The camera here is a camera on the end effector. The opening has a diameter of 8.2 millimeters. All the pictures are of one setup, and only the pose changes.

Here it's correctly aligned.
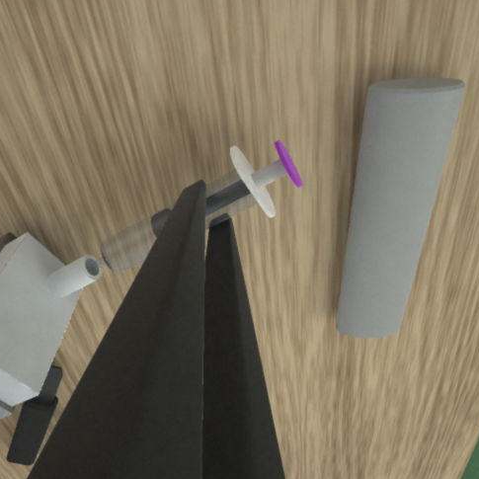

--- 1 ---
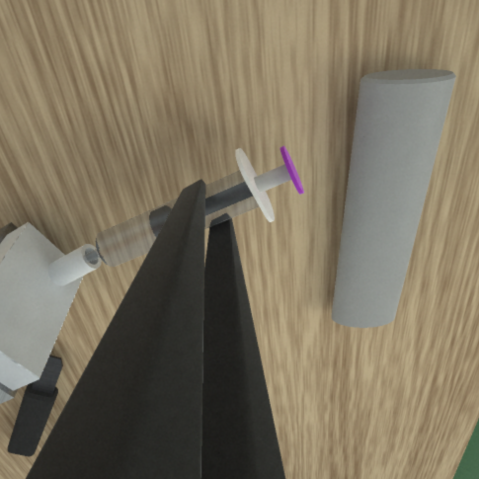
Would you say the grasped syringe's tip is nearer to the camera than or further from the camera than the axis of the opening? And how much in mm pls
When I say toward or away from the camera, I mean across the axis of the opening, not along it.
Nearer, 6 mm
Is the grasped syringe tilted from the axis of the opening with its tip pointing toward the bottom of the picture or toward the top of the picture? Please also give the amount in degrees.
Up, 4°
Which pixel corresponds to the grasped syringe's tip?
(86, 258)
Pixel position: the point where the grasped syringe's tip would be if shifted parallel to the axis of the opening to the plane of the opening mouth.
(83, 259)
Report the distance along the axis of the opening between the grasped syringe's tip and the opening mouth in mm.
1 mm

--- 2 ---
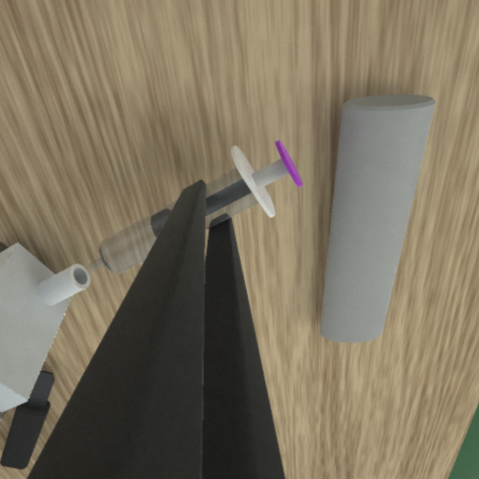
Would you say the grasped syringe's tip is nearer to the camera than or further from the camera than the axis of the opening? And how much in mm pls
Nearer, 5 mm
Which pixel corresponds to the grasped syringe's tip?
(91, 267)
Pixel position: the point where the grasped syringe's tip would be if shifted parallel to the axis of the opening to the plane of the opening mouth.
(73, 277)
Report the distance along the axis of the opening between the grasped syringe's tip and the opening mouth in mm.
11 mm

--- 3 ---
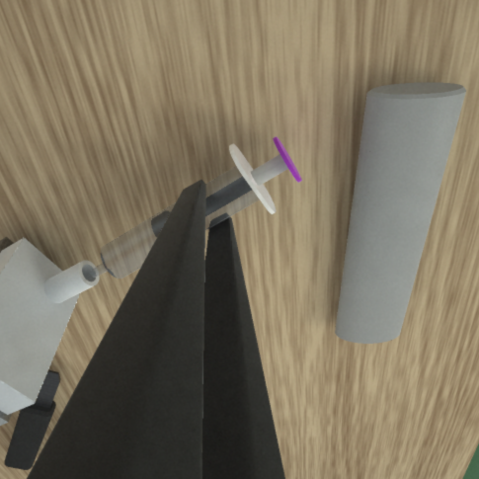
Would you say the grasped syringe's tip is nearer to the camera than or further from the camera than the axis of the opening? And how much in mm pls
Nearer, 1 mm
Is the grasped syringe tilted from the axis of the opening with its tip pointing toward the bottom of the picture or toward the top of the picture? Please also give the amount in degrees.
Down, 3°
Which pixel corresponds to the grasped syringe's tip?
(93, 273)
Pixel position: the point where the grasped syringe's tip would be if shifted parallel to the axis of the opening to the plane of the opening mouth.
(88, 275)
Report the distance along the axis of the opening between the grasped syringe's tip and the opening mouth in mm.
2 mm

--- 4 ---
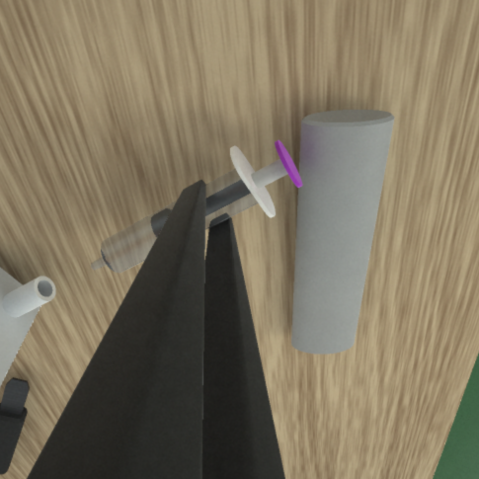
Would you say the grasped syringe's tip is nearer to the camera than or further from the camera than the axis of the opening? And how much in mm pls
Further, 2 mm
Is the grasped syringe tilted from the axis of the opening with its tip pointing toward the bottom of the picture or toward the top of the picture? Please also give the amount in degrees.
0°
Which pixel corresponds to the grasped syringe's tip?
(93, 266)
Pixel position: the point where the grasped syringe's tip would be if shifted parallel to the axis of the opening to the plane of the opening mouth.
(49, 289)
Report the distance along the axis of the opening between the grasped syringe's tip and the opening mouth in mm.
27 mm

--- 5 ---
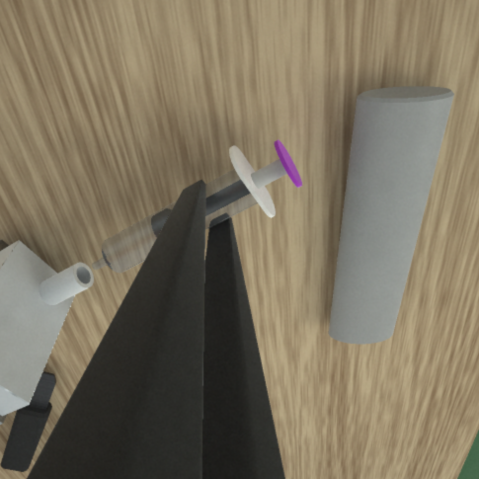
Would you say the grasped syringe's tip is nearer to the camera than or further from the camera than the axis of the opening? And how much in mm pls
Further, 2 mm
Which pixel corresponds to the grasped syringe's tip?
(94, 266)
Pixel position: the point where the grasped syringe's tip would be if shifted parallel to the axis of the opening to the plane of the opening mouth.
(85, 271)
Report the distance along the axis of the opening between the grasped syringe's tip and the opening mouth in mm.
6 mm

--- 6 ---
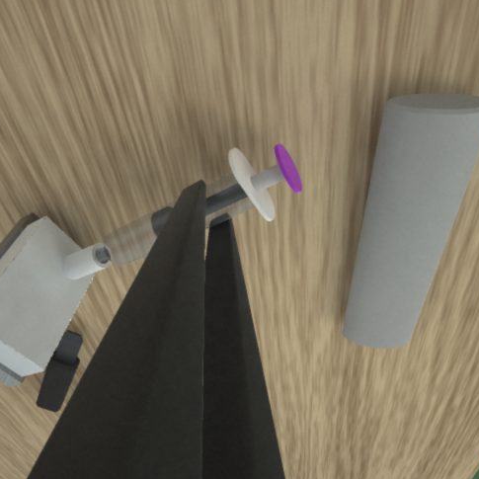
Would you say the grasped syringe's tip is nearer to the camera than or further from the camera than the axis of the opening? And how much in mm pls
Nearer, 4 mm
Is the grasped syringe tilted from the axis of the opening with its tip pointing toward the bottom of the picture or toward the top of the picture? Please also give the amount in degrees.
Down, 3°
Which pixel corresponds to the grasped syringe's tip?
(97, 258)
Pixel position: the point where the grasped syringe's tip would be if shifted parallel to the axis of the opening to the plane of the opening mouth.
(96, 258)
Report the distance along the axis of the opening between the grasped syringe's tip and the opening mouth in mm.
0 mm

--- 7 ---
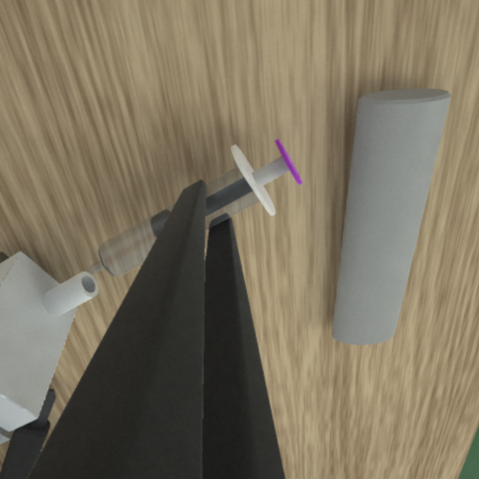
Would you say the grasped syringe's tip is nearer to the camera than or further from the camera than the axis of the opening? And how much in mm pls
Nearer, 1 mm
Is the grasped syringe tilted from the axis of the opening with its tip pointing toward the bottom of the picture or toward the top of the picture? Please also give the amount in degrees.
Up, 1°
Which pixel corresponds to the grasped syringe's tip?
(90, 271)
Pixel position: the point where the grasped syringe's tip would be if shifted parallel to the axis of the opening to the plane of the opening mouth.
(82, 275)
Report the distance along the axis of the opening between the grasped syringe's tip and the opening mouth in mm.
4 mm
